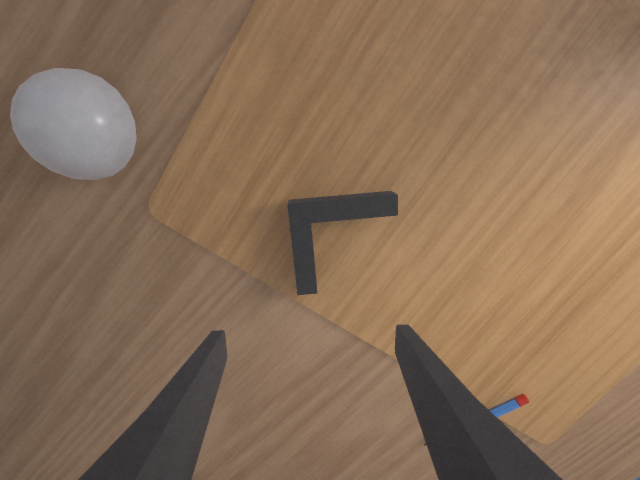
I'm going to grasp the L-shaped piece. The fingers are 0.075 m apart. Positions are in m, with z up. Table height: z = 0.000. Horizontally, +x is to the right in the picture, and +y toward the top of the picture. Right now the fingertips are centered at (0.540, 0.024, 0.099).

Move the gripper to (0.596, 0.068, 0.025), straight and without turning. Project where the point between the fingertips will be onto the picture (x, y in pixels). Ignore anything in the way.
(397, 209)

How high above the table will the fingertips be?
0.025 m

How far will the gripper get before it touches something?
All the way

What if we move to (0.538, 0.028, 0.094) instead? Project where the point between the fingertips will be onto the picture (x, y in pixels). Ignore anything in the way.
(306, 327)

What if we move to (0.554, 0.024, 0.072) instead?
(336, 310)
